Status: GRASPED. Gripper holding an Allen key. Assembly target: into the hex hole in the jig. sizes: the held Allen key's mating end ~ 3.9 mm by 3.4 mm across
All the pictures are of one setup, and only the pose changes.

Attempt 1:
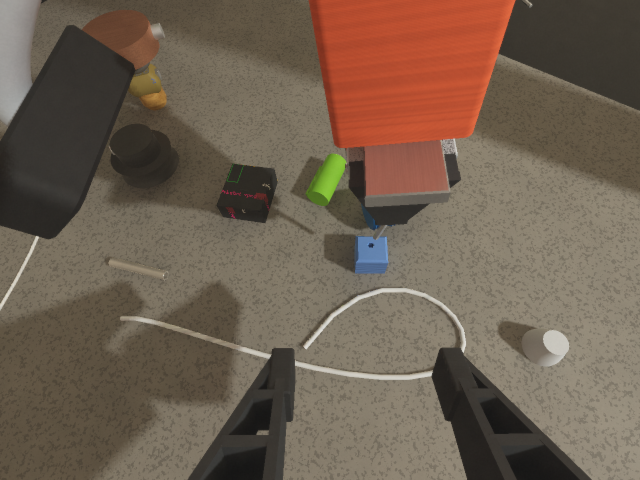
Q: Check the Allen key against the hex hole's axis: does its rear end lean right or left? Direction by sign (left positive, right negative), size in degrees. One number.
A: -11.3

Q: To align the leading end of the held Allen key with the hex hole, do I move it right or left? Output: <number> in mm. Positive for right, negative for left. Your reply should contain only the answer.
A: -2

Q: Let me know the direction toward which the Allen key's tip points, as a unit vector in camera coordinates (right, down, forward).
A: [-0.15, 0.44, 0.88]

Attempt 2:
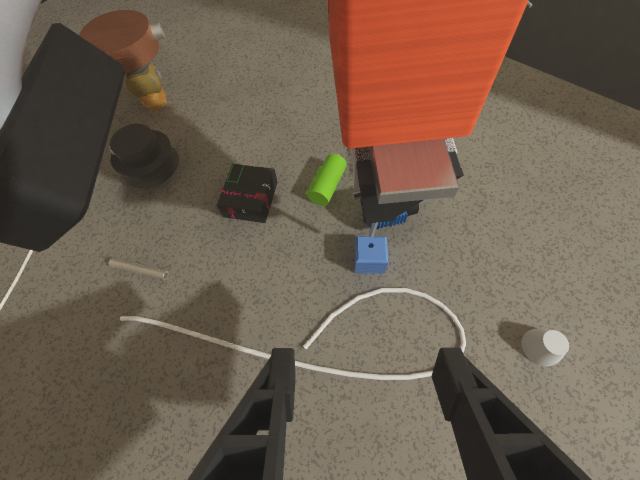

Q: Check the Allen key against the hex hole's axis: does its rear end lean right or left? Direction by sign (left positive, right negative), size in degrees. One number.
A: -3.9

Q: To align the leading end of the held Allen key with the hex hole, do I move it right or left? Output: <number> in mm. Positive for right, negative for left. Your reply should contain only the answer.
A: 1

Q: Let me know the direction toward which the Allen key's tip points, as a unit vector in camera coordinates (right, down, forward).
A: [-0.02, 0.45, 0.89]

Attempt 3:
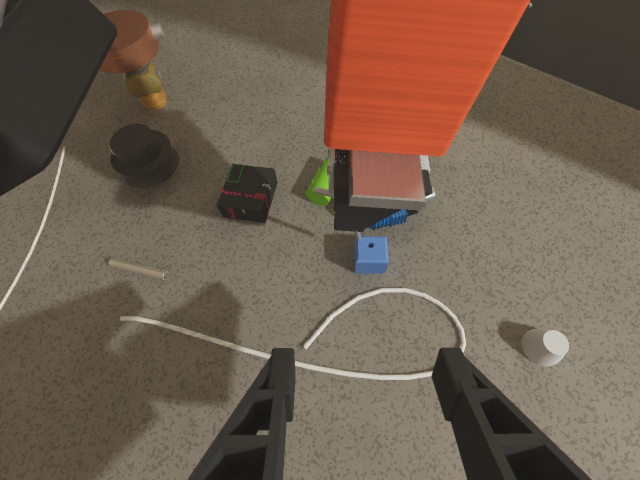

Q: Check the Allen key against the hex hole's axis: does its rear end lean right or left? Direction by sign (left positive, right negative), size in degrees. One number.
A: 9.4

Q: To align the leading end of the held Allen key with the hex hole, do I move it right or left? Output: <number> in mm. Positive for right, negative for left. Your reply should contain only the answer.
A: 9

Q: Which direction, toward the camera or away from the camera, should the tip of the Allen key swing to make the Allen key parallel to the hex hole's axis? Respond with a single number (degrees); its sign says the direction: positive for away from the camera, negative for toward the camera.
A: -4.5

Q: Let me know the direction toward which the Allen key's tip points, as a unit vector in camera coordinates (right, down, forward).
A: [0.22, 0.40, 0.89]

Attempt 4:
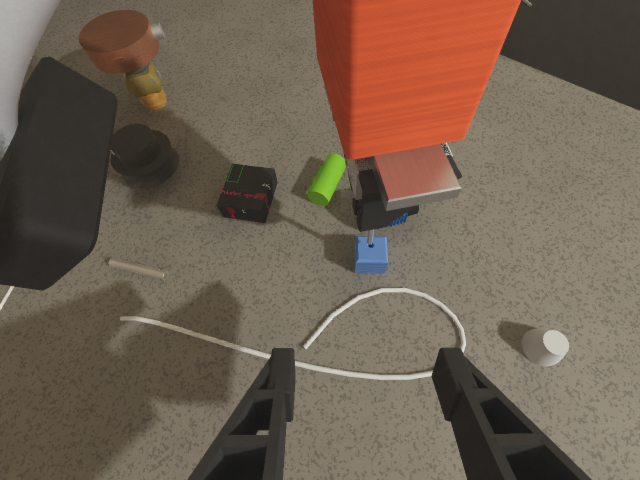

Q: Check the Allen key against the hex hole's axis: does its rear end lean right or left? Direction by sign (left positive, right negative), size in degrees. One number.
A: 1.4

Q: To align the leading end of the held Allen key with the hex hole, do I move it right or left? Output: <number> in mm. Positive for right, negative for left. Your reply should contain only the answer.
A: 1

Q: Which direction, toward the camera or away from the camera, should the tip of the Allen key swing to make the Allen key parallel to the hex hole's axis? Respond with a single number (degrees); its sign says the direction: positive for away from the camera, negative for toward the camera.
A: 1.4

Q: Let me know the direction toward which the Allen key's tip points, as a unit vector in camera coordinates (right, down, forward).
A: [0.07, 0.48, 0.88]

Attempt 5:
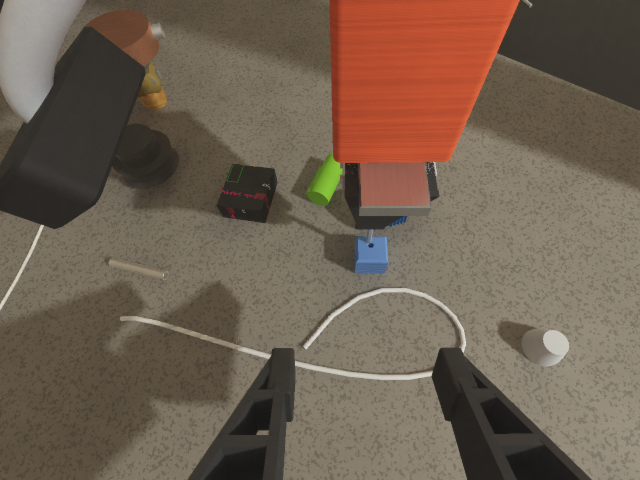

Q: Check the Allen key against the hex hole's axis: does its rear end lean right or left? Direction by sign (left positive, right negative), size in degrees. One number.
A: 0.0

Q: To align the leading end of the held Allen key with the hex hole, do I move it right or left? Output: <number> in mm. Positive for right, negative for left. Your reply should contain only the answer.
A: 2

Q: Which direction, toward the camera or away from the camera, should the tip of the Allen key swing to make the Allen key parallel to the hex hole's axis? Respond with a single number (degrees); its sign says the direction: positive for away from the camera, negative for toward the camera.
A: 0.0

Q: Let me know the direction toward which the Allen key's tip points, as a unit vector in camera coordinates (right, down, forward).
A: [0.05, 0.45, 0.89]

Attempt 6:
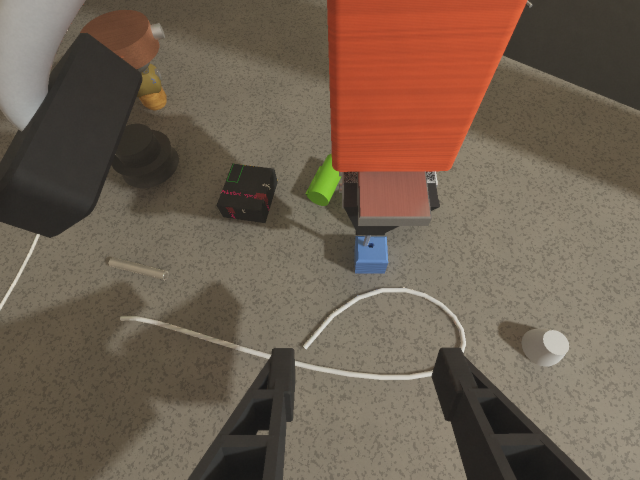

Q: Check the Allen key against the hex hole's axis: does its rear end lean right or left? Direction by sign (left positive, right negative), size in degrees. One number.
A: -3.8

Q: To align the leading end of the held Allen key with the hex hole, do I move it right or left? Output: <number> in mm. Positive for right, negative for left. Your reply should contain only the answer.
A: 4

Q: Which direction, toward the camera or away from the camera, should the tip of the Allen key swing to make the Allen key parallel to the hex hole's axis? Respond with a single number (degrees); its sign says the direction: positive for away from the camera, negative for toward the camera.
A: -1.1

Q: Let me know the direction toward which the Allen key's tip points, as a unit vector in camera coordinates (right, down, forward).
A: [-0.01, 0.42, 0.91]

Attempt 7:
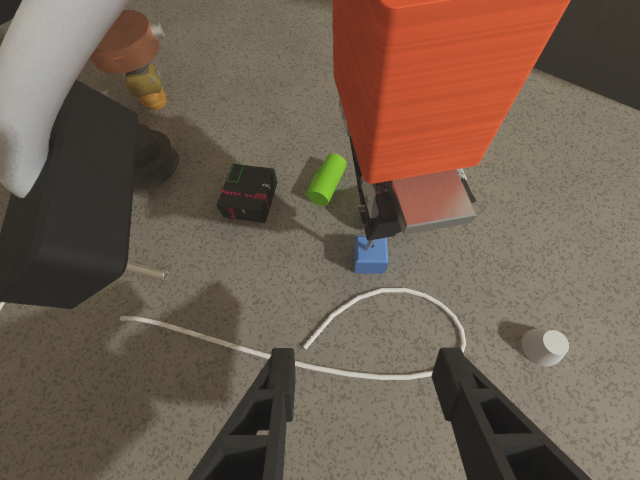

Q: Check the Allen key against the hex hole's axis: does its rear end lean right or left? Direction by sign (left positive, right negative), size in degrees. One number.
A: -8.7

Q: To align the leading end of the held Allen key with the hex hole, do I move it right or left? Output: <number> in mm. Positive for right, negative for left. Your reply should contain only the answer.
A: 2

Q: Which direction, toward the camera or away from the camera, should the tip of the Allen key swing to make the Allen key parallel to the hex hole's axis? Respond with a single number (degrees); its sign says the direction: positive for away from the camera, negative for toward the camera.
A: 2.5

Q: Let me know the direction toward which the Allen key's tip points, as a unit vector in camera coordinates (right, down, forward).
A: [-0.11, 0.46, 0.88]

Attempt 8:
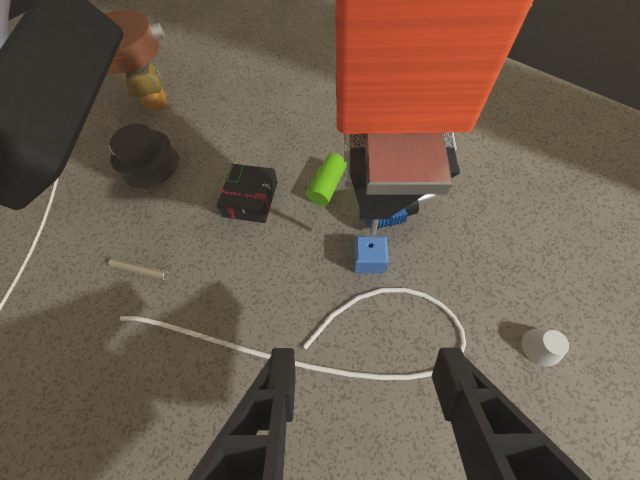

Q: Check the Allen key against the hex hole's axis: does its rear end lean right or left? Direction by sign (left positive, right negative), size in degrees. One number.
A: 0.0

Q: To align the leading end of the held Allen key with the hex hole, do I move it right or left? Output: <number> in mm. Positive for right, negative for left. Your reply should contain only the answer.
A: 0

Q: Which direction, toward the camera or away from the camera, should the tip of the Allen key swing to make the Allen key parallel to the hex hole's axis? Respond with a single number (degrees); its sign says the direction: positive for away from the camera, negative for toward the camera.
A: 0.0

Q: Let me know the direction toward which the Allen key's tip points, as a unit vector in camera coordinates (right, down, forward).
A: [0.05, 0.45, 0.89]
